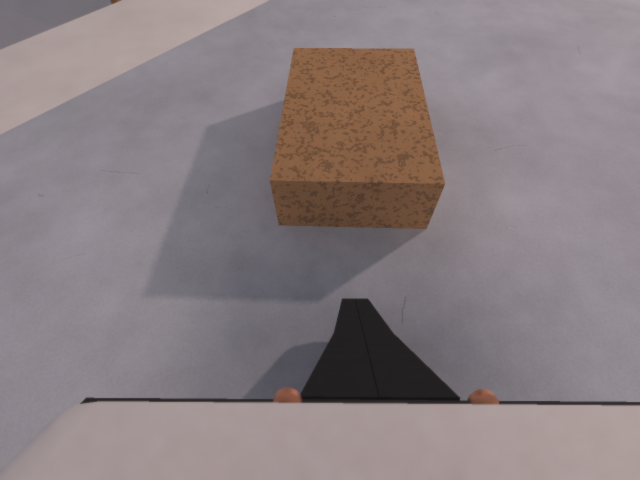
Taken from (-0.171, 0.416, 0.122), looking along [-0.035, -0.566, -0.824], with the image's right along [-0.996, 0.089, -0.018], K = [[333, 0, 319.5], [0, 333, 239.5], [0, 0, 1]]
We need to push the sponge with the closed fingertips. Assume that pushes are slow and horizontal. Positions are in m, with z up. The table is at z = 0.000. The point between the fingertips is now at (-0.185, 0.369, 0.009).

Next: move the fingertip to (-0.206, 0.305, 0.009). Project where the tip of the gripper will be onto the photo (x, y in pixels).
(377, 178)

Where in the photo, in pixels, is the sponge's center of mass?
(352, 128)

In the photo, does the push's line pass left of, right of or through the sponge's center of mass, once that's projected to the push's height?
Right of it

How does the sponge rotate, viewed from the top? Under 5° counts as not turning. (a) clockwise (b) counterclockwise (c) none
b
